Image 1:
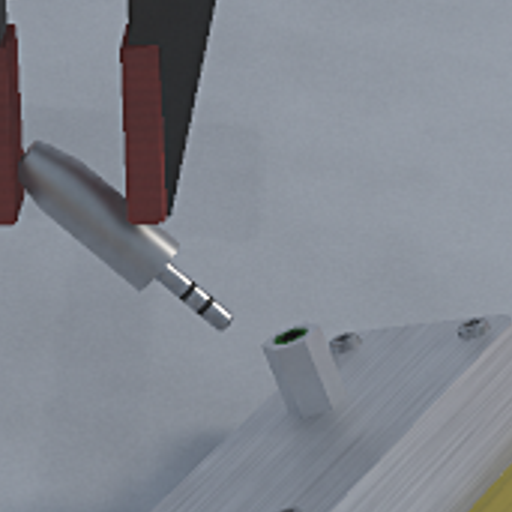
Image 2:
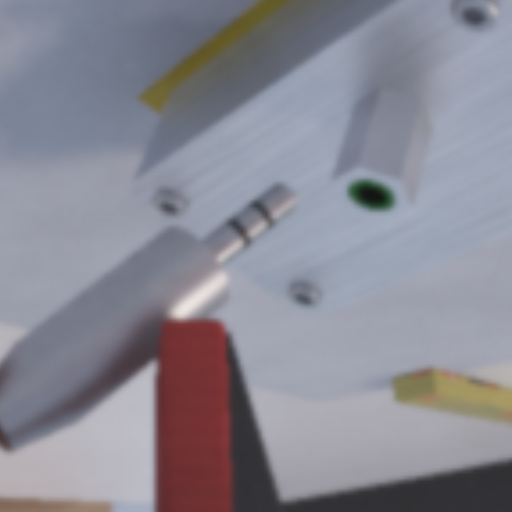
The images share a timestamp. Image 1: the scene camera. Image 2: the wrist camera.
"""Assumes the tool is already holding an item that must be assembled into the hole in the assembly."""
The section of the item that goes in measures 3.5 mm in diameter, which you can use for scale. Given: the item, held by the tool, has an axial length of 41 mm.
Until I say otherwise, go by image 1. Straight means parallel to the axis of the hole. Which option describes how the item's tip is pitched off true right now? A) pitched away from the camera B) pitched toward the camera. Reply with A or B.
B
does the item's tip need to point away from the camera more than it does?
yes
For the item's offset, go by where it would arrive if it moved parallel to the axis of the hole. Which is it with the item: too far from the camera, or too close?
Too far from the camera, 3.1 mm.
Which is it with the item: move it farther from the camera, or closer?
Move it closer to the camera, 3.1 mm.
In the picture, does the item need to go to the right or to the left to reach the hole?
It needs to go to the right.
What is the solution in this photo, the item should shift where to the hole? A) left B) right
B
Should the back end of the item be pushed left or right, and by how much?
Right, 27.5°
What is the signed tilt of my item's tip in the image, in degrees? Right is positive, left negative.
27.5°
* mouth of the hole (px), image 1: [290, 336]
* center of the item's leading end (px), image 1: [227, 324]
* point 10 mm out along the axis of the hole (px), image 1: [267, 278]
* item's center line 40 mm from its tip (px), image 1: [30, 159]
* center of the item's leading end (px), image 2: [288, 193]
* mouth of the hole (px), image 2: [371, 195]
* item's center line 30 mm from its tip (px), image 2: [77, 358]
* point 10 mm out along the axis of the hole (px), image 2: [350, 268]
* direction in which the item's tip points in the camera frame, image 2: [0.74, -0.58, 0.33]
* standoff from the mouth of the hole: 4.4 mm
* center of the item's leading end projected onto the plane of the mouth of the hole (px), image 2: [298, 162]
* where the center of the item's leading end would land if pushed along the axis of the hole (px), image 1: [238, 349]
